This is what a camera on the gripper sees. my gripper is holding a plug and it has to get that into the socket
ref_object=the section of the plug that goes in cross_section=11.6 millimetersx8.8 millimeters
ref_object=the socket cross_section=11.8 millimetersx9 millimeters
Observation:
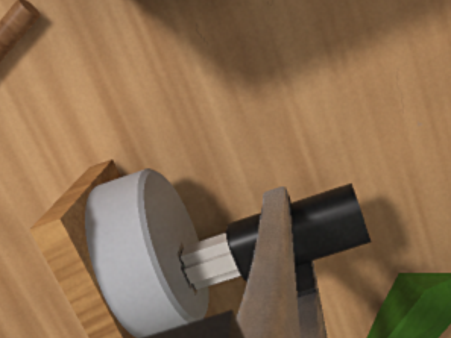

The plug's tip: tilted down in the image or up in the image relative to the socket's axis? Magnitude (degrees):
0°
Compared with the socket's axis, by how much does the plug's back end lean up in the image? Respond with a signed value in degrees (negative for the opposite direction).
0
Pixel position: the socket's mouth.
[188, 268]
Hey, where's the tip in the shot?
[189, 268]
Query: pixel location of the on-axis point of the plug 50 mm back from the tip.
[350, 216]
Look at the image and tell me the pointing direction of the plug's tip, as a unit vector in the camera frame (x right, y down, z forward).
[-0.94, 0.31, 0.13]
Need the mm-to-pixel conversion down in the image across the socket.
3.4
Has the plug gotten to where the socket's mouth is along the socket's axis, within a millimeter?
yes
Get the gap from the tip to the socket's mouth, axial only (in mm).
0.2 mm
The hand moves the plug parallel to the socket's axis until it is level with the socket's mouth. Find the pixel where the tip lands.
[188, 268]
